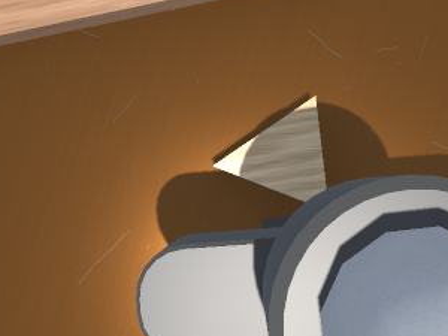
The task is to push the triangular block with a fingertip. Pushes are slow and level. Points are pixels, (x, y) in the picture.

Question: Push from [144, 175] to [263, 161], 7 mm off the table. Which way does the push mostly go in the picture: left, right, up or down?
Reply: right

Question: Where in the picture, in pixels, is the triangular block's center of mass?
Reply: [284, 158]

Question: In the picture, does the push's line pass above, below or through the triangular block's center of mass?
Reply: Through it

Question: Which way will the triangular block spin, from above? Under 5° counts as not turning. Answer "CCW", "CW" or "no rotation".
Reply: no rotation
